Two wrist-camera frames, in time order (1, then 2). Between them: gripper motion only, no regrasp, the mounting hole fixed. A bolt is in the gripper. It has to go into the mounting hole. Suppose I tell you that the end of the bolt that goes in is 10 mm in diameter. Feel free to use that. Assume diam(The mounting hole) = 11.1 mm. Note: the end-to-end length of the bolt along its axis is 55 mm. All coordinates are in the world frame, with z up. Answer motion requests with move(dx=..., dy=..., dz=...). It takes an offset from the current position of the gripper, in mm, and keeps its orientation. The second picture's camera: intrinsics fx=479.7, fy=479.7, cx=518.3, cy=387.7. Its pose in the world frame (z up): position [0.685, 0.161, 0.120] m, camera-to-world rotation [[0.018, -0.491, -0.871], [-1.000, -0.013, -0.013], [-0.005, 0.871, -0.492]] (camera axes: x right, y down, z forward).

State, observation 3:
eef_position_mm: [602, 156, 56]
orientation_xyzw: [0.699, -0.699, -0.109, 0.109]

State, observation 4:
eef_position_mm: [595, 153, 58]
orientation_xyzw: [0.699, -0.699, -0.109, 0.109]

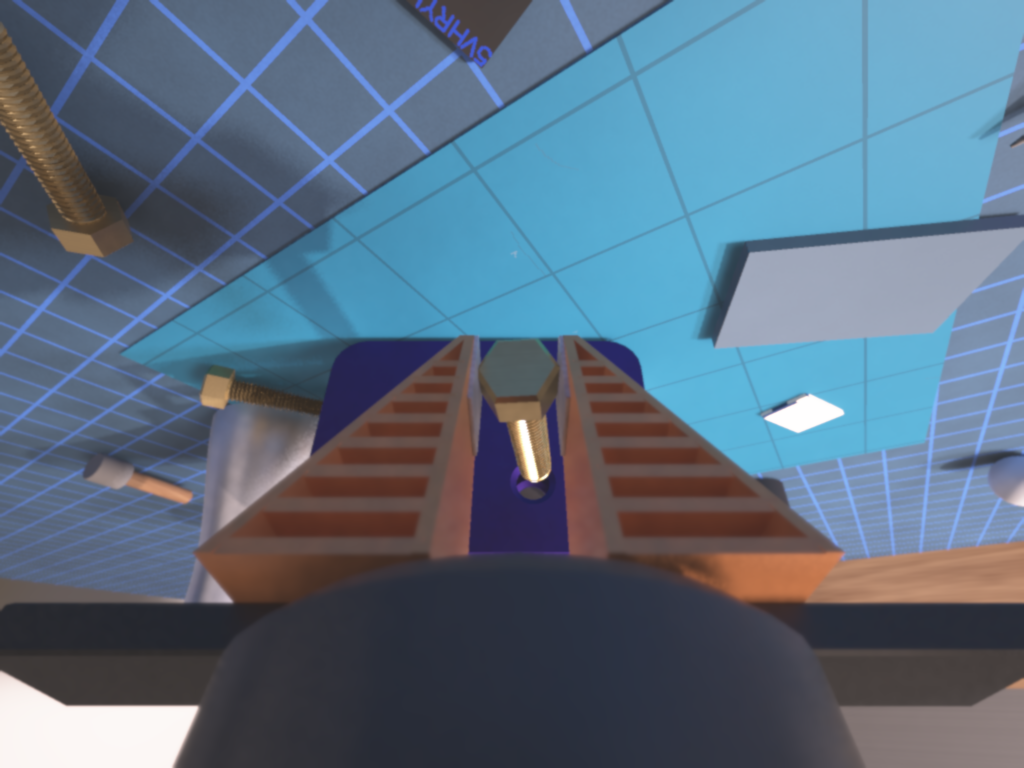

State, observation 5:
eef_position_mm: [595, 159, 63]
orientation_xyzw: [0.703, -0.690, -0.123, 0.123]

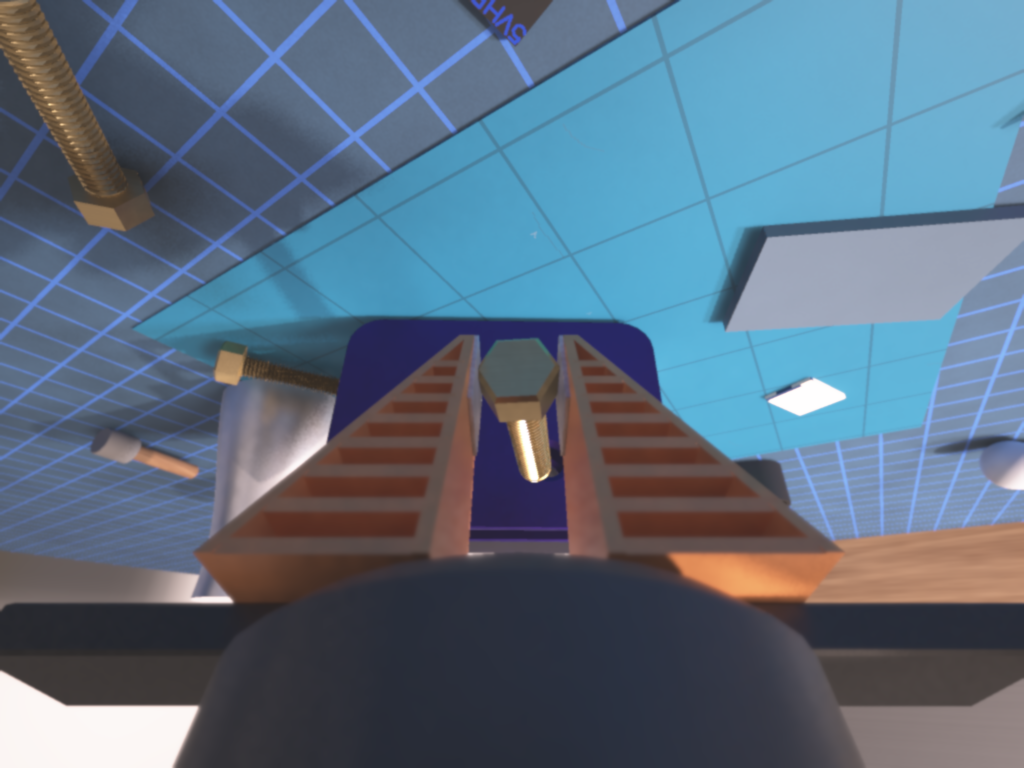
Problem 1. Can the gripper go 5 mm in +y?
move(dx=0, dy=5, dz=0)

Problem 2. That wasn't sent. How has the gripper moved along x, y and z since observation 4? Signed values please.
[0, 6, 5]

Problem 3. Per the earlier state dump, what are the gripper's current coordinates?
[595, 159, 63]
